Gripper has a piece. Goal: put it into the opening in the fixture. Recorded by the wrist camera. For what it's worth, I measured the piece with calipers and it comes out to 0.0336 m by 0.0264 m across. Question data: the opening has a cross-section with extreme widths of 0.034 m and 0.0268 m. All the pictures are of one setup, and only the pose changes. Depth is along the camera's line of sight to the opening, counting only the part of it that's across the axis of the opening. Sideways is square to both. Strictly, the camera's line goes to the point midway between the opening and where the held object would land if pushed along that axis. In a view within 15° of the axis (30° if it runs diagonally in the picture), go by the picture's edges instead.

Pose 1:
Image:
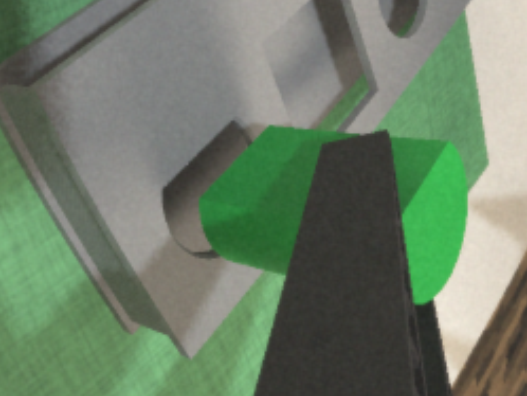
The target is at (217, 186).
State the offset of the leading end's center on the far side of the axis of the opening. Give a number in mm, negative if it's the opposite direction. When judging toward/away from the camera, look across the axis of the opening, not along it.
0.0
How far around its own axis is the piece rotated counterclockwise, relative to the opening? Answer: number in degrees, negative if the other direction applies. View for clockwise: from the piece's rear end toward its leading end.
0
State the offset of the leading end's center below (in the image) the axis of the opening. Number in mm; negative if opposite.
0.0
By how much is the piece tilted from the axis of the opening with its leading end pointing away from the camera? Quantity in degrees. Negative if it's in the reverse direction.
0
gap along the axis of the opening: 10.5 mm

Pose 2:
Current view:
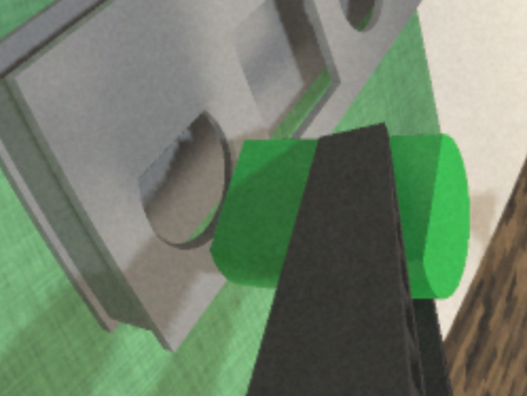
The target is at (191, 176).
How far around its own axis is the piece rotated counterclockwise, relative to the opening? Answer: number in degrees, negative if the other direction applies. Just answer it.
21
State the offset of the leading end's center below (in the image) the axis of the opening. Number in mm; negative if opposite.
7.1
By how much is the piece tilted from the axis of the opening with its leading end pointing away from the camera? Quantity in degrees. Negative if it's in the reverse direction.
-3
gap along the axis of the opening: 17.2 mm

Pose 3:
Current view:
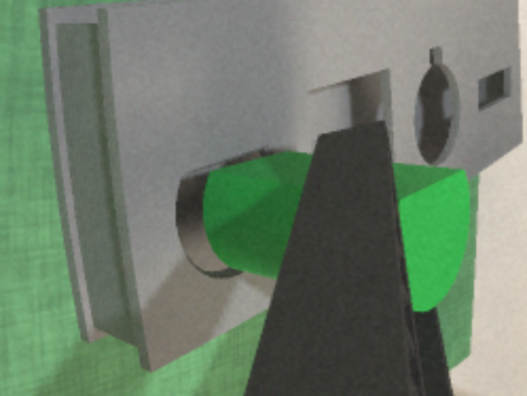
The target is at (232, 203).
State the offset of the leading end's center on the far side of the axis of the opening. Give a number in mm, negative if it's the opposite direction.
4.2
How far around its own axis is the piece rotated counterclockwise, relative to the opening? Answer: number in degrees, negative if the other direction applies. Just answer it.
-4
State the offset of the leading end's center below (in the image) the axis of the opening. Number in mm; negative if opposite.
-1.7
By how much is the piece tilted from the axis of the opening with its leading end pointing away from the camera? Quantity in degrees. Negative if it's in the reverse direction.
0
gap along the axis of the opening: 2.6 mm

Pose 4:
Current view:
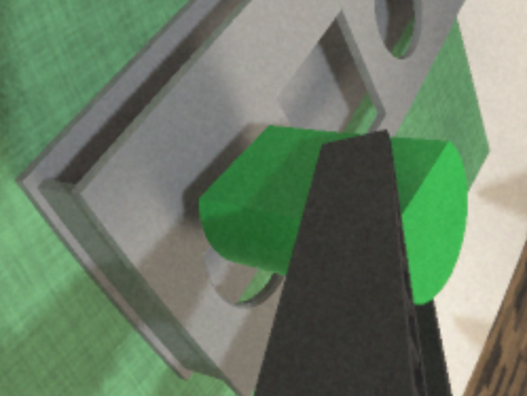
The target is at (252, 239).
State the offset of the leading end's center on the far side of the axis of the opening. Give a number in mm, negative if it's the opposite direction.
-15.5
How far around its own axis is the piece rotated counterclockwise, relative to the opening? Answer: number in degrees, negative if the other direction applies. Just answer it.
-6
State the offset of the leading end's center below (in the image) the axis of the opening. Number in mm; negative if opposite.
-11.5
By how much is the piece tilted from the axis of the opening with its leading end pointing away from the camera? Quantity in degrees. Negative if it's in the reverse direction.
1
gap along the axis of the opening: 10.2 mm

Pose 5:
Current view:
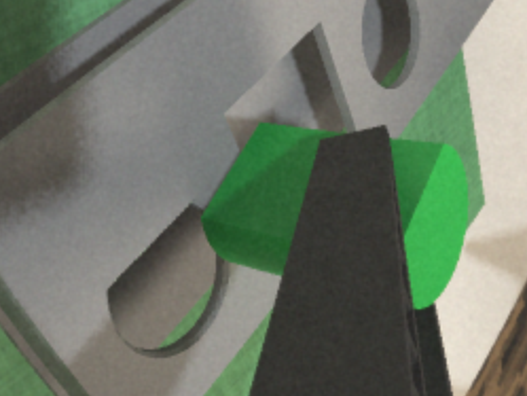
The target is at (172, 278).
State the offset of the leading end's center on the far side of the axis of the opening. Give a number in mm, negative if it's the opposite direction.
17.2
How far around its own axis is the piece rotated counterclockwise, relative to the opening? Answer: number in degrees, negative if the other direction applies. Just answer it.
14
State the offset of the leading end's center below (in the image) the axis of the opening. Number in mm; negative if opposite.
-23.0
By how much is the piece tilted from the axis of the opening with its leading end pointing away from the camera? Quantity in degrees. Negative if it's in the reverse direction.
-1
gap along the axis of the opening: 0.9 mm

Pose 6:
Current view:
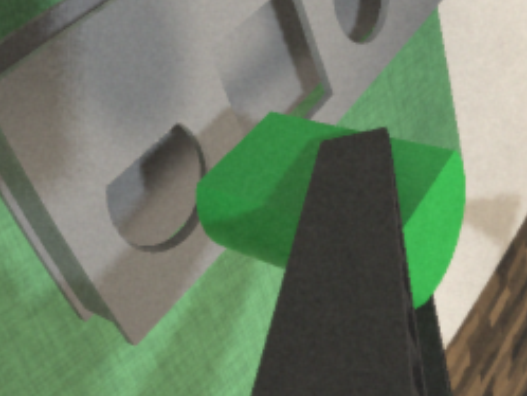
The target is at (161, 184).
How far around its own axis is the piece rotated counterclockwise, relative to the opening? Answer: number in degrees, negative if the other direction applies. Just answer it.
0
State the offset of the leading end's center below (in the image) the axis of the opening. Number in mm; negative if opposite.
-6.0
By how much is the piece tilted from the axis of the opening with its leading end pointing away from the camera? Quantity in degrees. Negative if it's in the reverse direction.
-5
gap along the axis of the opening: 28.2 mm

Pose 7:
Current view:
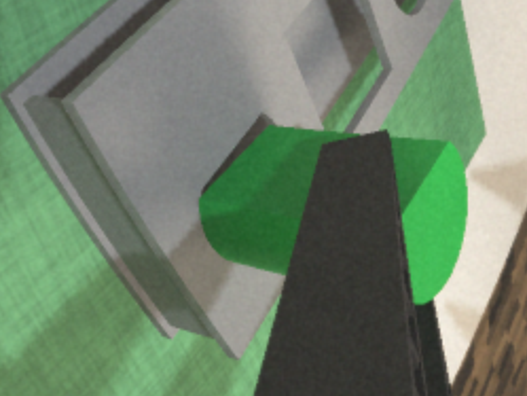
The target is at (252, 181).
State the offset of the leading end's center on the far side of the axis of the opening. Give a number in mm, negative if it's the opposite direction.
-1.8
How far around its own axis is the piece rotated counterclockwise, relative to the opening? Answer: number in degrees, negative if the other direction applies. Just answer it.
-4
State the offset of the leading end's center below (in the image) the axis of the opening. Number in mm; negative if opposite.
2.6
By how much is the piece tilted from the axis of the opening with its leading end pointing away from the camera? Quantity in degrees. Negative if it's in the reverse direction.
3
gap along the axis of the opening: 1.2 mm

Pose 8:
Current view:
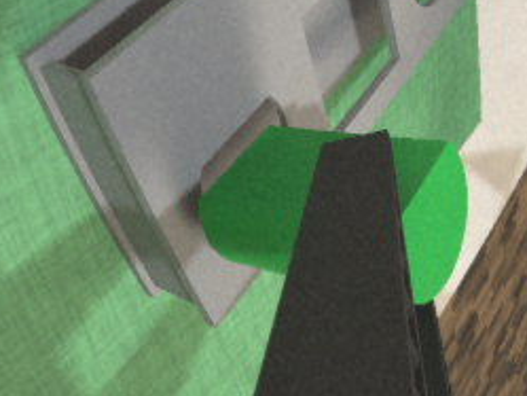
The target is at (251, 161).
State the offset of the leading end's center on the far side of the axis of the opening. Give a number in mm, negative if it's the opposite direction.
-5.1
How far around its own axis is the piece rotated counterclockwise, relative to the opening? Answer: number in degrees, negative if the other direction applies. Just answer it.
-3
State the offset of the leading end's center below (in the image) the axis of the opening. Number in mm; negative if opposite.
7.2
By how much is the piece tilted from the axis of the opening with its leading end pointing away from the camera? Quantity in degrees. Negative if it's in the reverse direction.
5
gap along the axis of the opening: 5.9 mm
